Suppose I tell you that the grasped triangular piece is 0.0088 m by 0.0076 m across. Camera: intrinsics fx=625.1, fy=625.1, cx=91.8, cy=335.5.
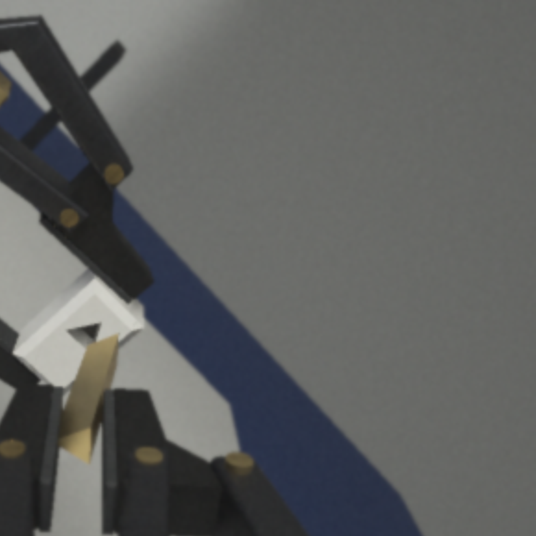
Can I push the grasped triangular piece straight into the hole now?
No. Tilt the grasped triangular piece's rear end 7° to the right and 4° toward the viewer, pivoting on its tip. Roll it 14° clockwise, as seen from its rear end. Move the grasped triangular piece 5.8 mm to the left and 2.9 mm away from the viewer. Then slide it straight in.

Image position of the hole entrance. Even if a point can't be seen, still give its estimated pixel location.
(86, 336)

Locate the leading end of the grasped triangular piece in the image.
(107, 347)

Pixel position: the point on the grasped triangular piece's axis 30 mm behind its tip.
(85, 417)

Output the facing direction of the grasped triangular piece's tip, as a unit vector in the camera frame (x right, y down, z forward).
[0.17, -0.46, 0.87]

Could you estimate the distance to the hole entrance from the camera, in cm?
16.6 cm

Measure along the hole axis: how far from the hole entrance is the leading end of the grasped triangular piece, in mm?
12.0 mm

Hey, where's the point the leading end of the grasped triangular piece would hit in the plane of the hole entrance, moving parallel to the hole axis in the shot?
(108, 328)

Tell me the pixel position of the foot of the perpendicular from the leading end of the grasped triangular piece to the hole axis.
(83, 355)
